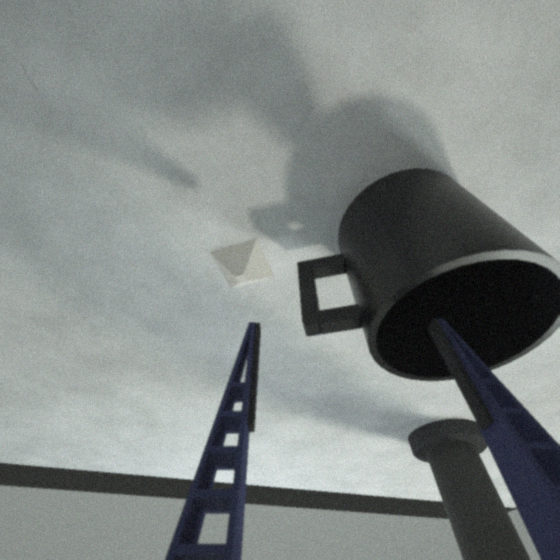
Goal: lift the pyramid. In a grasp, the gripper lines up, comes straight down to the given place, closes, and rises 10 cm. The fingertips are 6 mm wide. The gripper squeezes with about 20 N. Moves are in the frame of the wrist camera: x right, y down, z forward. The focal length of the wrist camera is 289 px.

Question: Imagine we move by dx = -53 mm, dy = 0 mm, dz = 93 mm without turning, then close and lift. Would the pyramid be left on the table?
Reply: Yes

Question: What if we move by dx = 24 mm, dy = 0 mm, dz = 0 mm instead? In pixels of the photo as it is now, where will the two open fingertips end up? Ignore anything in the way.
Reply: (318, 326) and (486, 323)

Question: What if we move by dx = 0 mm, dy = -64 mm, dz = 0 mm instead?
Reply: (260, 174) and (429, 171)

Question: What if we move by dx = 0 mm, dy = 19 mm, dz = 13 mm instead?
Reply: (262, 361) and (414, 359)

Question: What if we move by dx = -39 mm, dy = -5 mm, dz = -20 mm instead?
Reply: (147, 322) and (348, 318)

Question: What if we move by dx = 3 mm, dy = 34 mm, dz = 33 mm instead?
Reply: (270, 379) and (402, 377)

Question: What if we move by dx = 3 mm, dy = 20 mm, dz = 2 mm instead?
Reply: (267, 373) and (433, 371)

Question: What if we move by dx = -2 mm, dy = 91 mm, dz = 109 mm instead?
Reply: (267, 417) and (356, 416)
